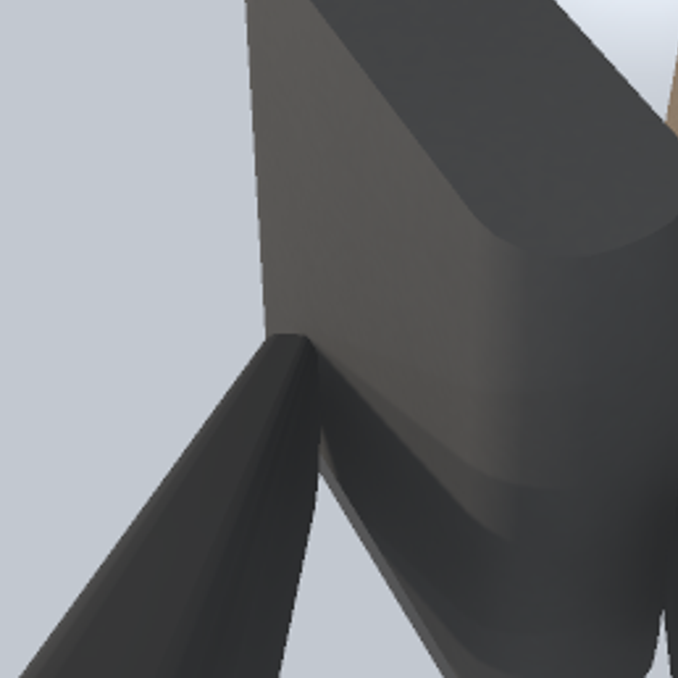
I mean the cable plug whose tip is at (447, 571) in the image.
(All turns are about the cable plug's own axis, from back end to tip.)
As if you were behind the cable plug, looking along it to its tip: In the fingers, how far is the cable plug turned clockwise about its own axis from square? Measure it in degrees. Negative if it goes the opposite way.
-32
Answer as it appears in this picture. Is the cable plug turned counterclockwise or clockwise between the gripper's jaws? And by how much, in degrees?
32° counterclockwise
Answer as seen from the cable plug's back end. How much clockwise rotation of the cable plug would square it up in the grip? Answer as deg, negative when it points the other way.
32
